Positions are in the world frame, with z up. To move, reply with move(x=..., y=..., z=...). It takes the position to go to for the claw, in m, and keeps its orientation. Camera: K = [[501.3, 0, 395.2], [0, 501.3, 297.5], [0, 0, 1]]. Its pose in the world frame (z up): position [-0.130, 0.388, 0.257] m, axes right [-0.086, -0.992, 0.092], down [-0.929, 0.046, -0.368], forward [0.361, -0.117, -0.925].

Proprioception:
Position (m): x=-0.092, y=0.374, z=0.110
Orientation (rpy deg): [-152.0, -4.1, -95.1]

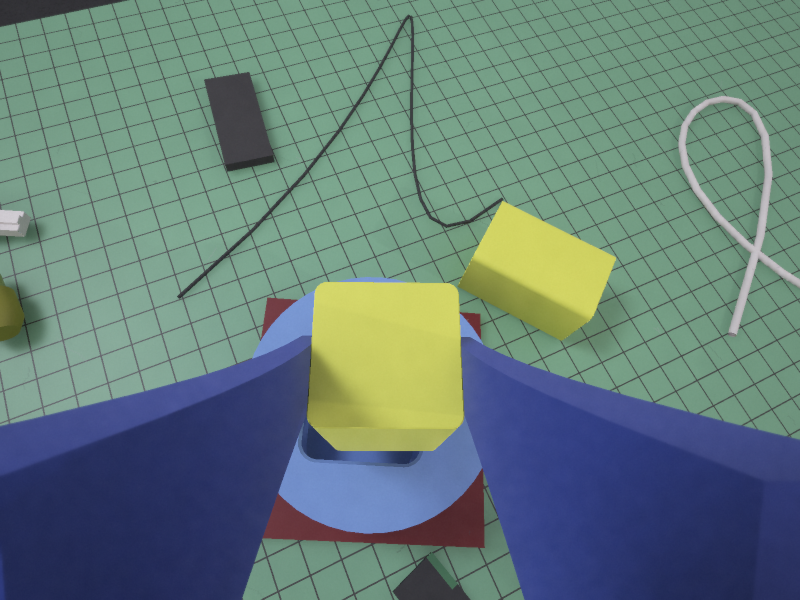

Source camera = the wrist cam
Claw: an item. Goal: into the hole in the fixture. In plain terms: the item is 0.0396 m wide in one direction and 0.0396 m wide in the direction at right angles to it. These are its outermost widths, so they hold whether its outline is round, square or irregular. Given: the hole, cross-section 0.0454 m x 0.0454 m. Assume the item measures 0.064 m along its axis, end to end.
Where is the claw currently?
x=-0.092, y=0.374, z=0.110
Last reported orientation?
[-152.0, -4.1, -95.1]
